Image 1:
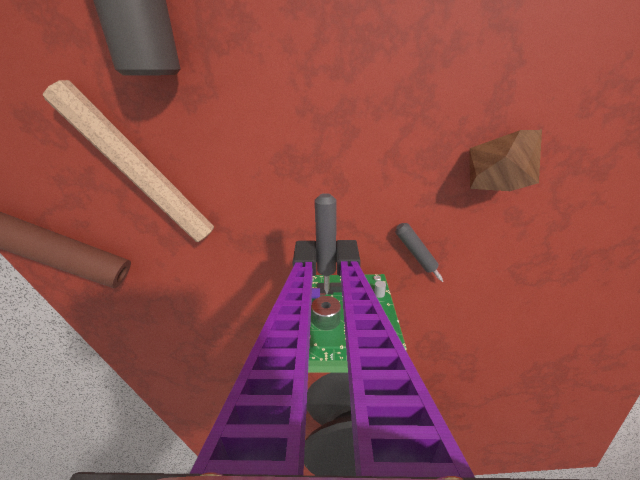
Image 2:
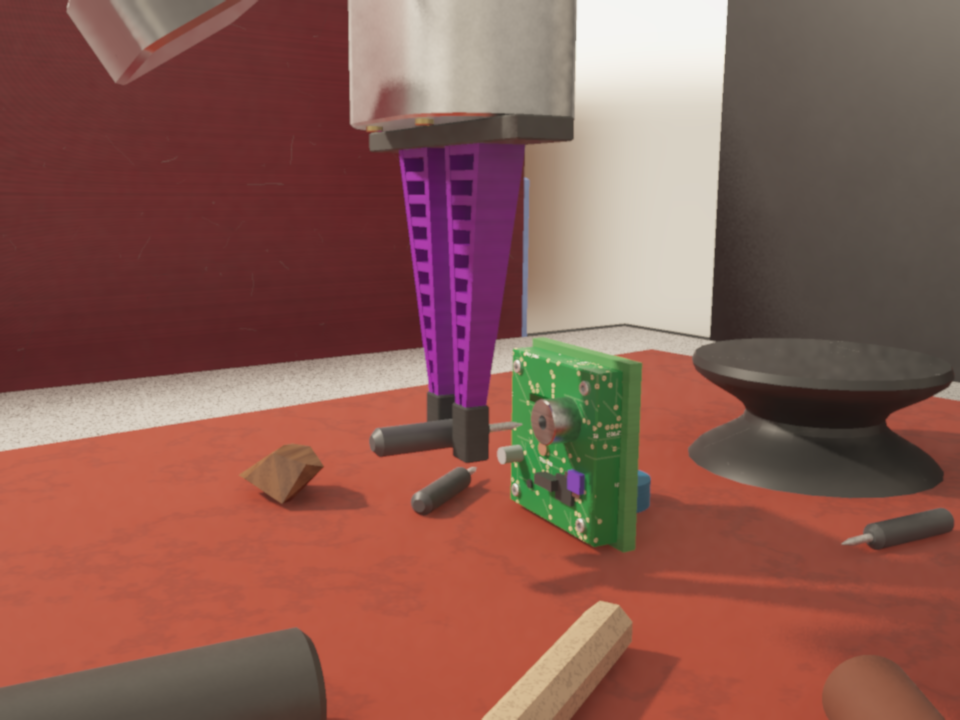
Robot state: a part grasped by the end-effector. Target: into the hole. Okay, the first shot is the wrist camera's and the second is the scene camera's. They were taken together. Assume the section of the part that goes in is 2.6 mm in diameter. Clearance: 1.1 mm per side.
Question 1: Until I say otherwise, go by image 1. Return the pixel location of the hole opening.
[326, 305]
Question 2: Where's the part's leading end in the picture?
[326, 294]
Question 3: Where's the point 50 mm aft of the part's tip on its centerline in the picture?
[325, 195]
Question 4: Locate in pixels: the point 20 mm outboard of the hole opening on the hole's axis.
[325, 272]
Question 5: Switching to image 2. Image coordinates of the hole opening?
[542, 422]
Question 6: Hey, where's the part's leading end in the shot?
[521, 424]
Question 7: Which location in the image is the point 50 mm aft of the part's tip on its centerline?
[372, 443]
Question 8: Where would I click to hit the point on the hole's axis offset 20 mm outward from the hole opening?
[486, 429]
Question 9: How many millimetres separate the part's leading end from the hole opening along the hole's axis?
7.2 mm
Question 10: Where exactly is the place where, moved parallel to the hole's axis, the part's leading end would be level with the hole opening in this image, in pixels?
[541, 421]
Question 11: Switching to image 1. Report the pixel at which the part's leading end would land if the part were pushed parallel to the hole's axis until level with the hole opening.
[327, 305]
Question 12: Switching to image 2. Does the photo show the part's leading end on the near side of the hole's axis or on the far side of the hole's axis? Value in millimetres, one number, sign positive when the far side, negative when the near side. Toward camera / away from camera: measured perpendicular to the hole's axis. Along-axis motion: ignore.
0.4
